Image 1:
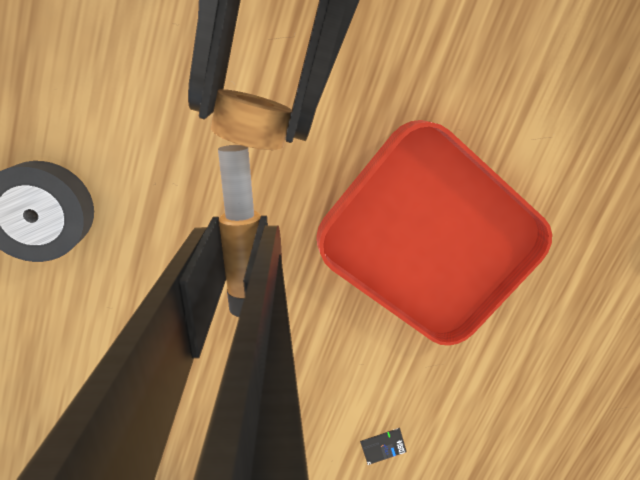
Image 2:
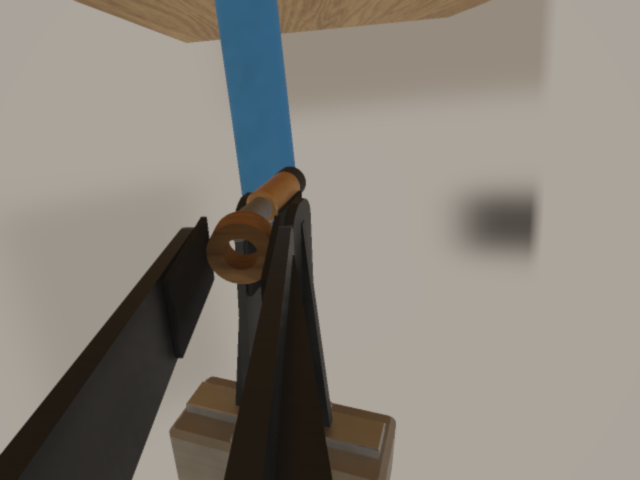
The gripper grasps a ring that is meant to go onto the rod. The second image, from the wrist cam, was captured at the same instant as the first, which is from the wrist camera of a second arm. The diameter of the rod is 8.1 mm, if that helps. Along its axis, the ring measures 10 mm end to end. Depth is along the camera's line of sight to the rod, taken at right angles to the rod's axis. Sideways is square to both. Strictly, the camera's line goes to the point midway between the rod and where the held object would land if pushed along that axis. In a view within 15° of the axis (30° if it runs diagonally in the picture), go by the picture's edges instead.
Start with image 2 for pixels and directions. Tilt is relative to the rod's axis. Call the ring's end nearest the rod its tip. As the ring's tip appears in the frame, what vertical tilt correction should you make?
Tip tilted down
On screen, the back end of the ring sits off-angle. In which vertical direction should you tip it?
Up
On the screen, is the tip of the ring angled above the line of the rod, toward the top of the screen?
Yes
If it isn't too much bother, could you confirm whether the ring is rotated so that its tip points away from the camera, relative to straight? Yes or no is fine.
Yes
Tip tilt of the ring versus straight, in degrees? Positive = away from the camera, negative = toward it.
+13°
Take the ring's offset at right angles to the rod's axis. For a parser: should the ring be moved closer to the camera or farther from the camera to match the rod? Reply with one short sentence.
It should be moved farther from the camera.
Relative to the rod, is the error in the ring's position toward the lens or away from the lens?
Toward the lens
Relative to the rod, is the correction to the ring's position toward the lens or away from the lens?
Away from the lens
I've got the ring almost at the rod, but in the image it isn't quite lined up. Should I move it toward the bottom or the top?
top
